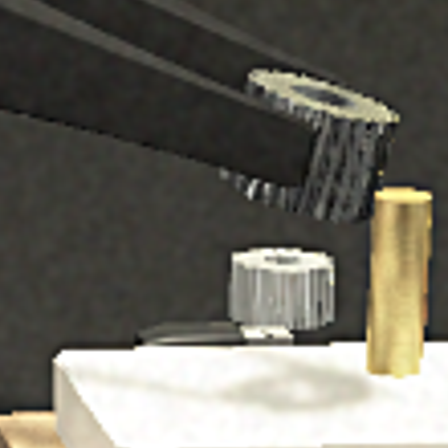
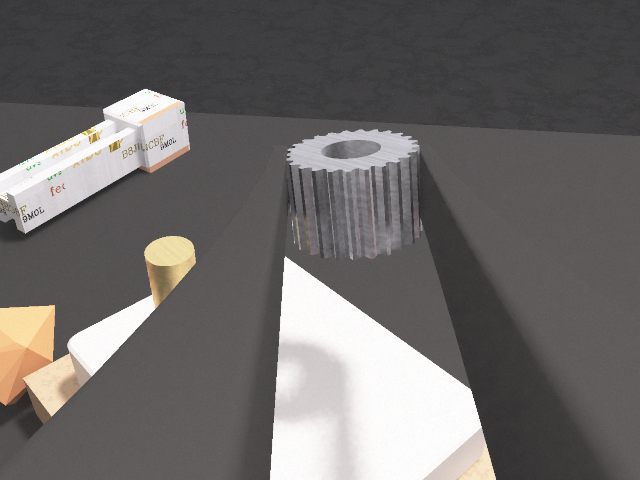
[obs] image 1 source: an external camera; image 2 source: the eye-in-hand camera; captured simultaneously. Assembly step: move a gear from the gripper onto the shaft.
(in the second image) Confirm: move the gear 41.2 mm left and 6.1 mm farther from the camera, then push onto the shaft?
No. Swing the gear's top 4 degrees right and 13 degrees closer to the camera, pivoting on its bottom. Then make that move, and slide it straight on.

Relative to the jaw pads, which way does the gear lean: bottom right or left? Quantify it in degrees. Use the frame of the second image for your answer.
Right, 5 degrees
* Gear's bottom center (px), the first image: [294, 195]
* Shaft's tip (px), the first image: [403, 195]
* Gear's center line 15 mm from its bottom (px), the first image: [318, 115]
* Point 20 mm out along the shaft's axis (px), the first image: [409, 90]
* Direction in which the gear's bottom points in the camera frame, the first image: [-0.28, 0.90, 0.33]
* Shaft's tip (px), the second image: [169, 250]
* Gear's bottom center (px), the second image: [357, 231]
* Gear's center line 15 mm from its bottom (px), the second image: [352, 165]
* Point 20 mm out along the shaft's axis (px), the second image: [156, 174]
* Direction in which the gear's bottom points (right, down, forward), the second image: [0.09, 0.90, 0.42]
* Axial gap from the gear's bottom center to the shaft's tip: 6.7 mm
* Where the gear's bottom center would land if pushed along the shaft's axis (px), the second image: [356, 256]
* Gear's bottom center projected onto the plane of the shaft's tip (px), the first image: [292, 232]

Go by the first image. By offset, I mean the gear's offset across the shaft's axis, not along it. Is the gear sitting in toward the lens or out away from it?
in

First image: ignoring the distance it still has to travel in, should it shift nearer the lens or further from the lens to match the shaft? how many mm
further from the lens, 36.5 mm
